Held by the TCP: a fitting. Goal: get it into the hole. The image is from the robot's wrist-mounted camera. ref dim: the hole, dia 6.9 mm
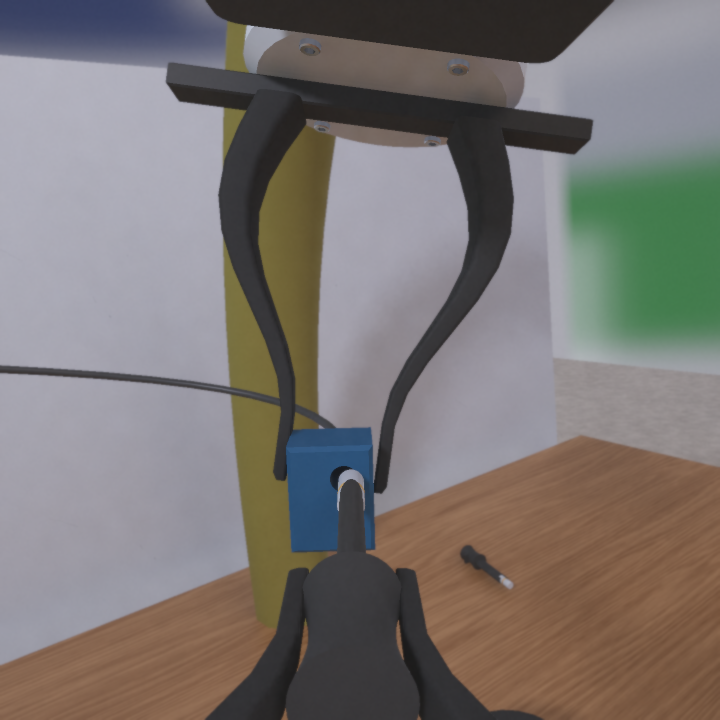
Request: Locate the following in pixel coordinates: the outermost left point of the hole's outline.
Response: [329, 478]

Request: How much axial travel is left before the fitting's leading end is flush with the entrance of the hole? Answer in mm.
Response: 0.2 mm

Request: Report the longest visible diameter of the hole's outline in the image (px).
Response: 28 px

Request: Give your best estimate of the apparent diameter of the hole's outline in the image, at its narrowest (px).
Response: 26 px

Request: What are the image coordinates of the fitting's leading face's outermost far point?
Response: [350, 493]

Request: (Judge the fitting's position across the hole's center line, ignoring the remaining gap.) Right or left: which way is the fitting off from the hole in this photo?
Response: It's off to the right.

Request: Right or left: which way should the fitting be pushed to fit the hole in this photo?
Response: It should be pushed to the left.

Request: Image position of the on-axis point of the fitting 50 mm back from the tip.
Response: [352, 600]

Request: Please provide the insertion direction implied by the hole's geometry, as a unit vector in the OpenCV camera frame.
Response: [-0.01, -0.18, 0.98]

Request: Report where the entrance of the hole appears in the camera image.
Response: [343, 479]

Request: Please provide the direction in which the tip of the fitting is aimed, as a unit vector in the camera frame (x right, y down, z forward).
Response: [-0.02, -0.18, 0.98]

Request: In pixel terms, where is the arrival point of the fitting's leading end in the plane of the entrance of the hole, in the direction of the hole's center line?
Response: [350, 480]

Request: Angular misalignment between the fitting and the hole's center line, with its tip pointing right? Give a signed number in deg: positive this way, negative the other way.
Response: -1

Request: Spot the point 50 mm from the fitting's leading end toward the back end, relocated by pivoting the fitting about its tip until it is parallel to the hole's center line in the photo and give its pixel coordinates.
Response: [349, 601]
